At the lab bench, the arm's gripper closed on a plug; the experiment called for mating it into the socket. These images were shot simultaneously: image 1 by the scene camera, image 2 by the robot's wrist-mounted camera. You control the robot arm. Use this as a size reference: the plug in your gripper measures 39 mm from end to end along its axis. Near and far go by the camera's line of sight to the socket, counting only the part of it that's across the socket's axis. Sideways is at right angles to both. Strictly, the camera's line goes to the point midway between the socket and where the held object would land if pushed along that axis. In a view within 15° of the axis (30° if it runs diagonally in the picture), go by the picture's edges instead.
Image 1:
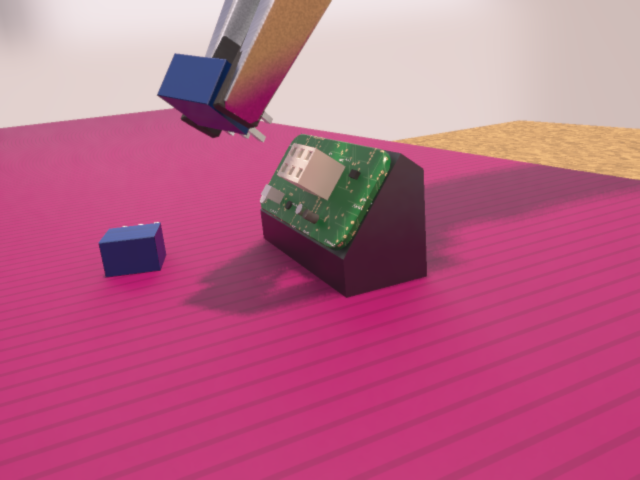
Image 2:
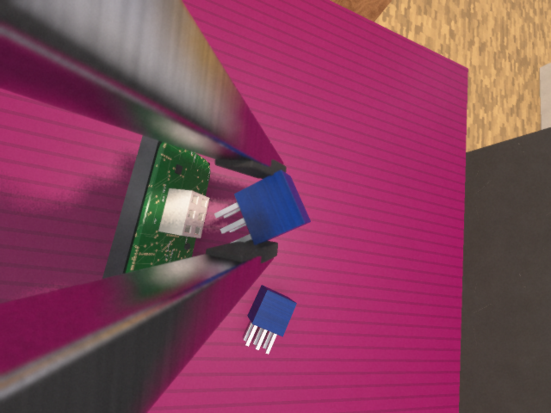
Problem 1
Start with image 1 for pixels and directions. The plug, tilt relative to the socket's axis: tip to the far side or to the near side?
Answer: Far side

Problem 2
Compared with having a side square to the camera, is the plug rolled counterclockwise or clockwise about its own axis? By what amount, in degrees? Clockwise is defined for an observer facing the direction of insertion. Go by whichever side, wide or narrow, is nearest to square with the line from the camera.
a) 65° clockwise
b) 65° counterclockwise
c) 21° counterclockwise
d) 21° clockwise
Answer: c

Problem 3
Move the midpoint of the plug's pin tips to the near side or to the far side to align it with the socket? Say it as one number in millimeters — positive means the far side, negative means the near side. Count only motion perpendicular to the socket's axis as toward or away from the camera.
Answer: -5.9

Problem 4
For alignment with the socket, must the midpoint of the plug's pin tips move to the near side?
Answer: Yes

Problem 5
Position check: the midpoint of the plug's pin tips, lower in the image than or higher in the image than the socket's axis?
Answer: Higher

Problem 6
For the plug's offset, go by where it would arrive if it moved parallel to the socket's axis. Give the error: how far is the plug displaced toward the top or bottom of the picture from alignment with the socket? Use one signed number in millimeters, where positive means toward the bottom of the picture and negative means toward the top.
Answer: -2.8 mm

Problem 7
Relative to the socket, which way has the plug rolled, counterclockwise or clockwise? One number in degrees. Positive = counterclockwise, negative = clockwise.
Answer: 11

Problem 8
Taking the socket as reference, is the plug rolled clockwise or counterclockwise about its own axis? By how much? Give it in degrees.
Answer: Counterclockwise, 11°

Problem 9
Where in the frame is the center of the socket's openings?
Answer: [295, 162]

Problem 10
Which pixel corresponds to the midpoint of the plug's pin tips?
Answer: [250, 126]

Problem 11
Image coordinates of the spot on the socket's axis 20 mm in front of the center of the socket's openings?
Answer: [255, 138]

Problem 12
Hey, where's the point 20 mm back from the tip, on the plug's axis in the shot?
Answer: [222, 103]

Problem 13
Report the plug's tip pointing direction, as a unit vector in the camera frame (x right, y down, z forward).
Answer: [0.44, 0.27, 0.86]

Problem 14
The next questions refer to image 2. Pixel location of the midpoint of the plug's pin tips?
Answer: [226, 230]

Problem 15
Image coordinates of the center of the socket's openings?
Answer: [196, 215]

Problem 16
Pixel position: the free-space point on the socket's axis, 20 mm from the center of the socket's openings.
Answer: [228, 220]

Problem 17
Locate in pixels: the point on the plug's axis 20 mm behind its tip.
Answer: [260, 214]

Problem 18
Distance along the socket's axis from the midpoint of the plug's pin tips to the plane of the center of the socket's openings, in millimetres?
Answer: 22.3 mm

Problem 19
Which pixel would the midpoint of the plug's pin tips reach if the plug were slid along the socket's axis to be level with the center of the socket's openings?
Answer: [190, 224]

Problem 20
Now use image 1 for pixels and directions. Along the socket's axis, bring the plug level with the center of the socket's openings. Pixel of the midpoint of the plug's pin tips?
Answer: [294, 153]

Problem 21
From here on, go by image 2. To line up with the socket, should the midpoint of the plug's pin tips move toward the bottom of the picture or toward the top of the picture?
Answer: Up

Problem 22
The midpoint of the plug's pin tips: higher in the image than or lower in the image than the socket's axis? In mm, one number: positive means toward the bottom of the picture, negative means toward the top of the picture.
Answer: 5.4
